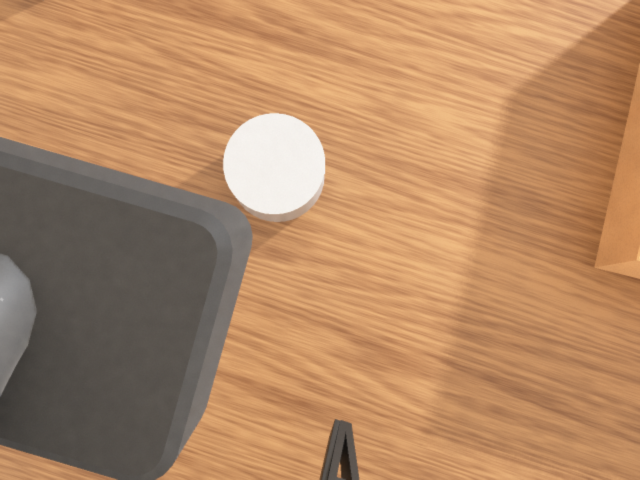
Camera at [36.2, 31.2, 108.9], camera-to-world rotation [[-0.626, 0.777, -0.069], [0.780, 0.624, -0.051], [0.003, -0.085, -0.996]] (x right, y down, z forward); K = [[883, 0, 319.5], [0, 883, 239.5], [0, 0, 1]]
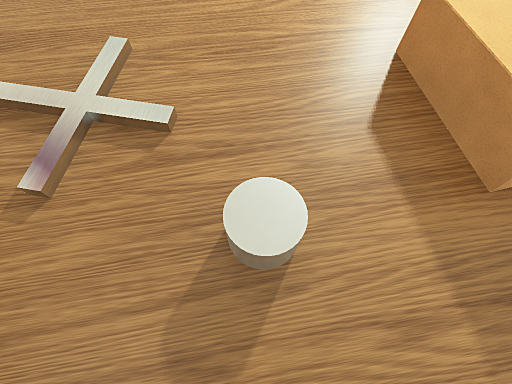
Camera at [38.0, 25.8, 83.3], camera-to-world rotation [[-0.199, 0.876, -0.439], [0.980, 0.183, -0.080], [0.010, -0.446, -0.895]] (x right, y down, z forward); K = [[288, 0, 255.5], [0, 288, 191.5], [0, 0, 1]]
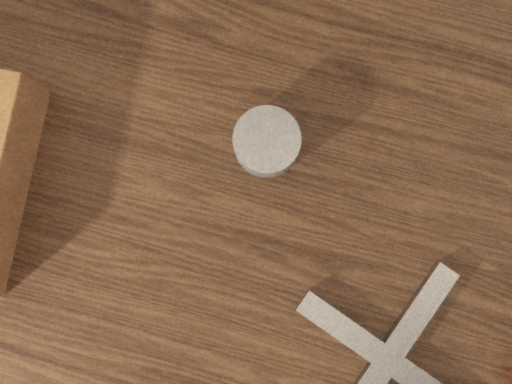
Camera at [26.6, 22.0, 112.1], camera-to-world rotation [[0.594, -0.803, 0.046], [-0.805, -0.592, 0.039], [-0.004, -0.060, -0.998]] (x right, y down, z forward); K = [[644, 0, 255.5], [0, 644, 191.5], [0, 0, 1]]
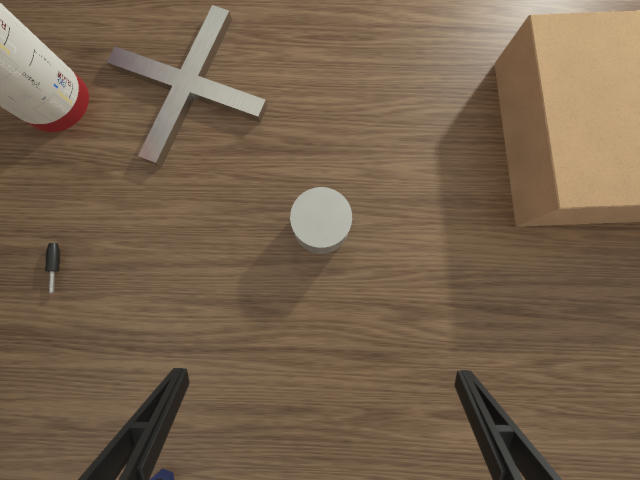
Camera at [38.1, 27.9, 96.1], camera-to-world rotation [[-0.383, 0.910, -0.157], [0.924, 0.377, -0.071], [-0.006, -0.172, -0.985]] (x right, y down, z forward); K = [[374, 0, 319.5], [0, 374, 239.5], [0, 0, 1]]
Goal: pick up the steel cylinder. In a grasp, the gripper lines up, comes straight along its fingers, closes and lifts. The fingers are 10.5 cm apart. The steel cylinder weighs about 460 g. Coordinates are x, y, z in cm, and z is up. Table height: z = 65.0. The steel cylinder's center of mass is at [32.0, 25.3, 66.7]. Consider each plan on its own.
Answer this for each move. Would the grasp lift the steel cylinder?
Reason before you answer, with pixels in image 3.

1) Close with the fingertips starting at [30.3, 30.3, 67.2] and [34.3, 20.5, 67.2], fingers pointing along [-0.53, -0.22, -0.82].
Open fingertips: [195, 118] and [340, 155]
Their height above the table: 2.2 cm
Way in: clear.
The fingers overlap it by 1.7 cm from their tips.
Width at the pads: 4.6 cm
Once gripped, the pads press on it head-on.
Weight: about 460 g
Center of mass: [266, 142]
The pads can hold that.
Answer: Yes.

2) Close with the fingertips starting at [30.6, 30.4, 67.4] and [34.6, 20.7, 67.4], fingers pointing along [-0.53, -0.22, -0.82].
Open fingertips: [195, 113] and [341, 150]
Their height above the table: 2.4 cm
Way in: clear.
The fingers overlap it by 1.5 cm from their tips.
Width at the pads: 4.5 cm
Once gripped, the pads press on it about 10° from head-on.
Weight: about 460 g
Center of mass: [266, 142]
The pads can hold that.
Answer: Yes.
